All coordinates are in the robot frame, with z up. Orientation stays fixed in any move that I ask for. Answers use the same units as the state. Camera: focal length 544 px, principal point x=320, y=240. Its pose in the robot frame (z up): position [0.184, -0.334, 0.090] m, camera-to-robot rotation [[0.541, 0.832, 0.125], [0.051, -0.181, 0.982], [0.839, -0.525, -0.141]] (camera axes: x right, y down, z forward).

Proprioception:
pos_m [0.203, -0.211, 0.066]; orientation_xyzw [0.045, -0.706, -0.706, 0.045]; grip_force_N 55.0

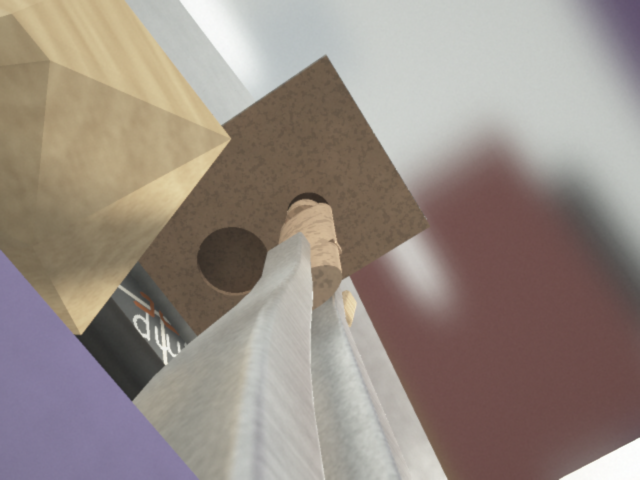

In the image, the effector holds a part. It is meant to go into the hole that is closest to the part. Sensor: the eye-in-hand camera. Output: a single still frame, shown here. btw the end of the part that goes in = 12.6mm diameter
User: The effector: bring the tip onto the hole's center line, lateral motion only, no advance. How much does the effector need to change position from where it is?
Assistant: [0.000, 0.000, 0.001]
